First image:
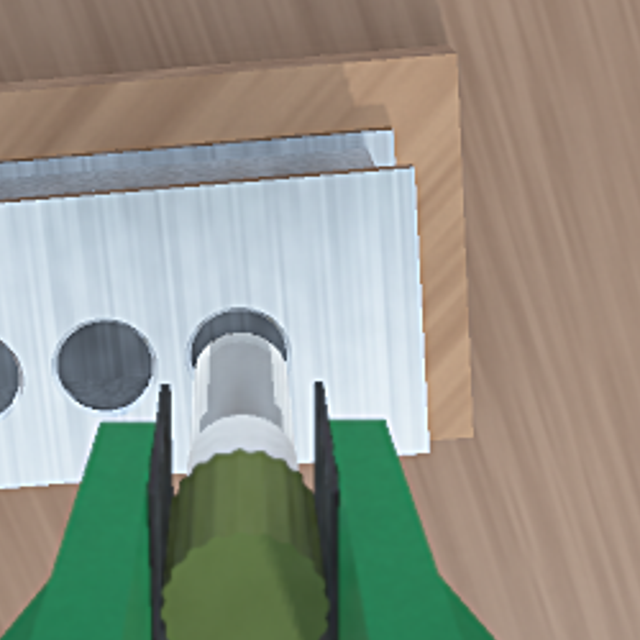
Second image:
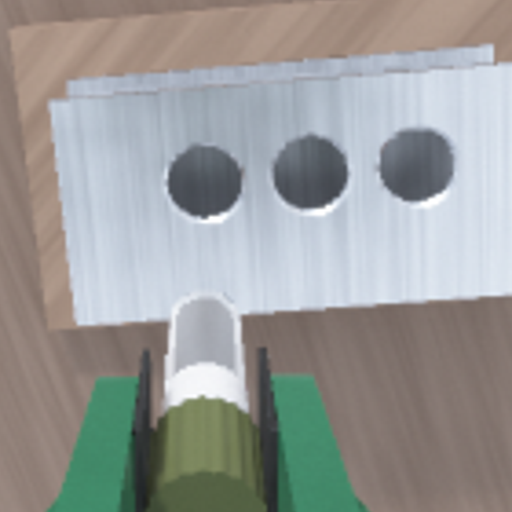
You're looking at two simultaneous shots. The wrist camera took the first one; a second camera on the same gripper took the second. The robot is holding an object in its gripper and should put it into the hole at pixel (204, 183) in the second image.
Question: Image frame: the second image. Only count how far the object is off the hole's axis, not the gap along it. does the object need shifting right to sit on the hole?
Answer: no
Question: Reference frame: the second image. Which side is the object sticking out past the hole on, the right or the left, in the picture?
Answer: right
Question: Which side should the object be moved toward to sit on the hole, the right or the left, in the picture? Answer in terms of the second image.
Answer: left
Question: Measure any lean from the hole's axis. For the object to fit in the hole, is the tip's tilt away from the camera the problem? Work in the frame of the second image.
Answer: No
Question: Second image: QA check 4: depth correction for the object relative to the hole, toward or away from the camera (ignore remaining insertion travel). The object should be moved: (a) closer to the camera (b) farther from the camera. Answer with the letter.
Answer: a
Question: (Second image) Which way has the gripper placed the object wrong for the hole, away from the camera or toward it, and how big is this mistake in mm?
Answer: Away from the camera, 10.3 mm.
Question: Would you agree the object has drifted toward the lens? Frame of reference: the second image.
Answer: No
